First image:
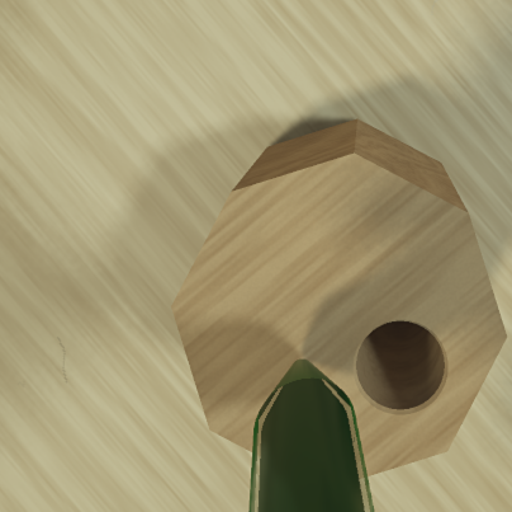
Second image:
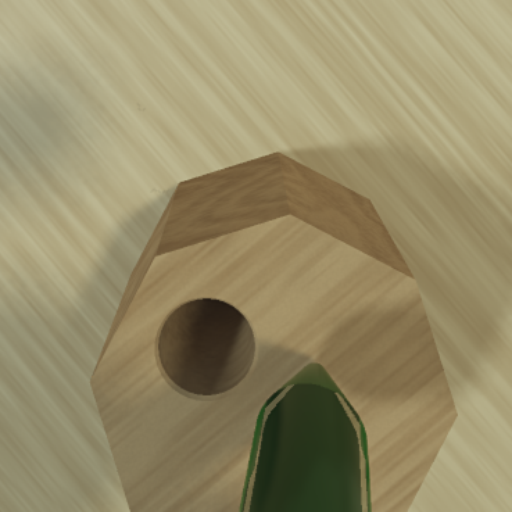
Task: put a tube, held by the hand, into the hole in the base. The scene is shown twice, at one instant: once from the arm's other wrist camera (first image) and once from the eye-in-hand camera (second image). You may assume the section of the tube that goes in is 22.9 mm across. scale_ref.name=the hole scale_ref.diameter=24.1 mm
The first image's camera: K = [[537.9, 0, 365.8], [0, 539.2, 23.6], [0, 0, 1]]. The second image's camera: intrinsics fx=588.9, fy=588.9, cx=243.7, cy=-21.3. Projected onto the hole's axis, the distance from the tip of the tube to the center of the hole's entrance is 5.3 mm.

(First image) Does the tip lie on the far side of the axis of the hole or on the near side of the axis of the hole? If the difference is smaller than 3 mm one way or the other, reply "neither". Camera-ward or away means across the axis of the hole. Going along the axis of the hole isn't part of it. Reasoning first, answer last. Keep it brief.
The first image: tip at (301,369), hole at (400,367)
The second image: tip at (315,374), hole at (206,348)
Let g be the gap along the axis, d the offset away from the first image's camera, and s the offset to the right in the first image
s ≈ -26.2 mm
In the first image it looks -1.6 mm out along the axis: 0.54 g + 0.83 d + 0.12 s = -1.6
In the second image it looks 2.9 mm out along the axis: 0.53 g - 0.84 d + 0.05 s = 2.9
Solving: g = 5.4 mm, d = -1.6 mm
Answer: neither
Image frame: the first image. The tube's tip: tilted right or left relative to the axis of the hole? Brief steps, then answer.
Tip at (301,369)
30 mm back along its center line: (307,464)
If it were straight, that would be at (283,463)
The difference has a component of 23.9 px right
At about 4.89 px/mm, that's 23.9 / 4.89 = 4.9 mm
Its tail end leans asin(4.9 / 30) = 9° that way, so its tip points left
Answer: left
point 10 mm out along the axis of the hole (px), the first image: (403,392)
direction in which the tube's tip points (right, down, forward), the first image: [-0.16, -0.01, 0.99]
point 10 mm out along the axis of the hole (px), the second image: (203,376)
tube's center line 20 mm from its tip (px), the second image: (310,438)
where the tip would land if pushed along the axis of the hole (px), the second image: (312,360)
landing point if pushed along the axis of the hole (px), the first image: (303,356)
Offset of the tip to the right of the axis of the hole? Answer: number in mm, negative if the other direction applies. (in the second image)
26.0
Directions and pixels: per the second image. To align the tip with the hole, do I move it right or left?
left
